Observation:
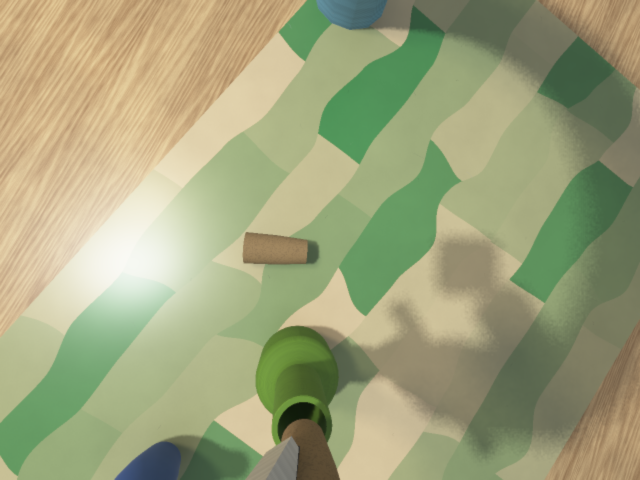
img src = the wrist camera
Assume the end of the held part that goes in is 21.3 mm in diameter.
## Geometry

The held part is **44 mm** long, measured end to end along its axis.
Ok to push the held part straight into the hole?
Yes. It's lined up and straight, so slide it straight in.
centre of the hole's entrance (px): (302, 427)
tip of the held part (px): (302, 441)
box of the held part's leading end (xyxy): [281, 419, 324, 463]
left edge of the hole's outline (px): (277, 431)
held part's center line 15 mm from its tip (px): (305, 464)
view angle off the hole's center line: 27°
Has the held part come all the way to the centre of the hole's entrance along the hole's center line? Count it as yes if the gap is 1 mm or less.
no
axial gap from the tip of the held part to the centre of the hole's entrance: 10.7 mm
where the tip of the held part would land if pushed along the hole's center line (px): (301, 427)
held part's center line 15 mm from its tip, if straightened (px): (305, 464)
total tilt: 0°
